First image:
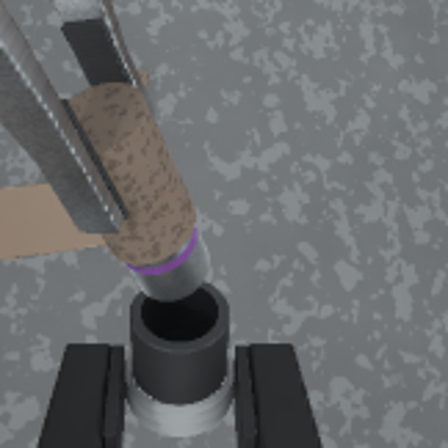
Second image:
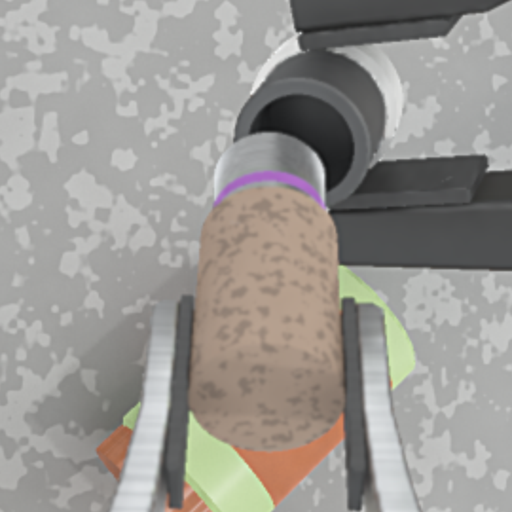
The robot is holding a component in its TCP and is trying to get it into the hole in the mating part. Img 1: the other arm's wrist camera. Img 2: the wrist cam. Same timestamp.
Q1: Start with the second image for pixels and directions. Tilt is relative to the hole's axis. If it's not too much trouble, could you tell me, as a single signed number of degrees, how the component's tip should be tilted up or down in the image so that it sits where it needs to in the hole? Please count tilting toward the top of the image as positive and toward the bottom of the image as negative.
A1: -16°

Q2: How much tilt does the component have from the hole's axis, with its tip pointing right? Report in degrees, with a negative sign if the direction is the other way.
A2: -12

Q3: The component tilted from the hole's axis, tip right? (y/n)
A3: No

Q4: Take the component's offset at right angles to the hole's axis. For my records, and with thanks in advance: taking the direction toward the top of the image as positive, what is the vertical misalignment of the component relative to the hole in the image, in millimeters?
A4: -2 mm

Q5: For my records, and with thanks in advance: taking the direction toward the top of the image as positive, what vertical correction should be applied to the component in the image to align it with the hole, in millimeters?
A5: +2 mm
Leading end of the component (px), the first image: (174, 269)
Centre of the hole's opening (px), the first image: (179, 310)
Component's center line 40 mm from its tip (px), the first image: (99, 127)
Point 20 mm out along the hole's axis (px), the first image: (179, 233)
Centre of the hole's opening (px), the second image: (300, 146)
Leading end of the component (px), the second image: (269, 175)
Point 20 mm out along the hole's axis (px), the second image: (268, 197)
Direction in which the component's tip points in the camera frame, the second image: [0.01, -0.65, 0.76]
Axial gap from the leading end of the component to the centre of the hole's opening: 8 mm
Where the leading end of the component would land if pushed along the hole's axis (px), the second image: (282, 155)
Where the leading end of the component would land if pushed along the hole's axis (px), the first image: (174, 300)
